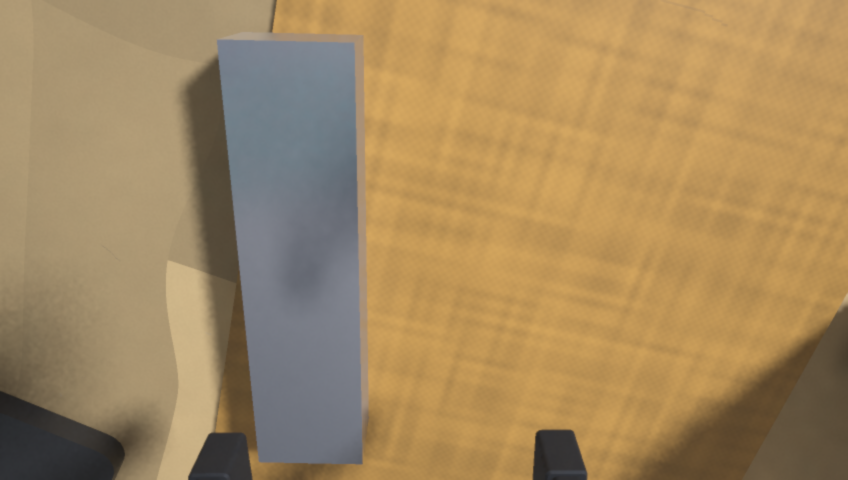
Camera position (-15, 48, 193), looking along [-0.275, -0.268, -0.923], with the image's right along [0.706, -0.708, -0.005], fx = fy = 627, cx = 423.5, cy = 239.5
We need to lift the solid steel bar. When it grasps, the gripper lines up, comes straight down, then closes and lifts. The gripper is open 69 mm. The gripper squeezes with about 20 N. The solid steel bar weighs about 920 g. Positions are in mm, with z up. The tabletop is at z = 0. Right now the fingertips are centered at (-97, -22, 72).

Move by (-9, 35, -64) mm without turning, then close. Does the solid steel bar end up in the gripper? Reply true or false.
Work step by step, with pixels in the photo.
Open fingertips: (199, 273) and (410, 271)
Their height above the table: 8 mm
Way in: clear.
The fingers overlap it by 16 mm from their tips.
Width at the pads: 35 mm
Once gripped, the pads press on it head-on.
Weight: about 920 g
Center of mass: (307, 264), 5 mm horizontally from the middle of where it's gripped
The pads can hold that.
Answer: true
